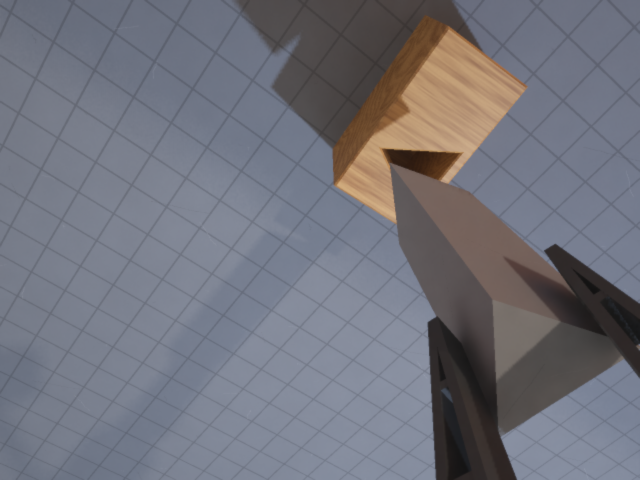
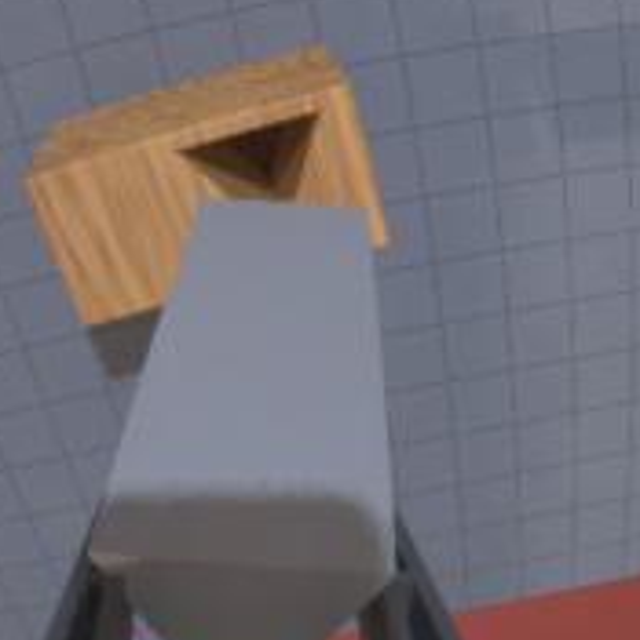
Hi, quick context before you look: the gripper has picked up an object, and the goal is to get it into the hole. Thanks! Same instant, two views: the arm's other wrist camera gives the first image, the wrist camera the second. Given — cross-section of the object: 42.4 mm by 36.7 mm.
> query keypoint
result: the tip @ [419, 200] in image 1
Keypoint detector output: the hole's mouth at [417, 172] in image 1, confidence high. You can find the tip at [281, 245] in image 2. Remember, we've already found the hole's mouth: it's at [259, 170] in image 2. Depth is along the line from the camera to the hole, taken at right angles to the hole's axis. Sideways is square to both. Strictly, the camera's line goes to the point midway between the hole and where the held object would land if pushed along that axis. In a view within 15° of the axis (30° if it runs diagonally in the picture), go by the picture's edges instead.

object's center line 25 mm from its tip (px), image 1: [432, 217]
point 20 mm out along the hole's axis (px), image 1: [423, 186]
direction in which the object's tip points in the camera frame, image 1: [-0.06, -0.38, 0.92]
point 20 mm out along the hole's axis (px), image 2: [263, 192]
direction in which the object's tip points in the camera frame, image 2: [0.11, -0.63, 0.77]
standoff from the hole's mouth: 44.8 mm
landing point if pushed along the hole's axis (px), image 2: [270, 189]
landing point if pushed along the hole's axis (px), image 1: [406, 168]

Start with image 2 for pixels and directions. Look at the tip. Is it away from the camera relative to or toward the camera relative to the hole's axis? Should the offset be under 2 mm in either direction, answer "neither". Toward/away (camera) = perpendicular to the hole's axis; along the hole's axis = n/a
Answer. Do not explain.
away

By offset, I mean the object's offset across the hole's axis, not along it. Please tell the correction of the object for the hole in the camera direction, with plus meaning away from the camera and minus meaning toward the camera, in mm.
-6.6 mm

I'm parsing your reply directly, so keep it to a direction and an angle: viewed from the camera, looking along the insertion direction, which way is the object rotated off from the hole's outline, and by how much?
clockwise 17°

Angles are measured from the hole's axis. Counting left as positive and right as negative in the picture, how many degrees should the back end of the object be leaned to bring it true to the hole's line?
-7°

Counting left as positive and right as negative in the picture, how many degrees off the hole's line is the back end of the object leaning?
7°

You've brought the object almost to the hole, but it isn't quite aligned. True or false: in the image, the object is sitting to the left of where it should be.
False

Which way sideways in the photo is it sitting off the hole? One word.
right

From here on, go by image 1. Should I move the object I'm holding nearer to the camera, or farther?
I should move it farther.
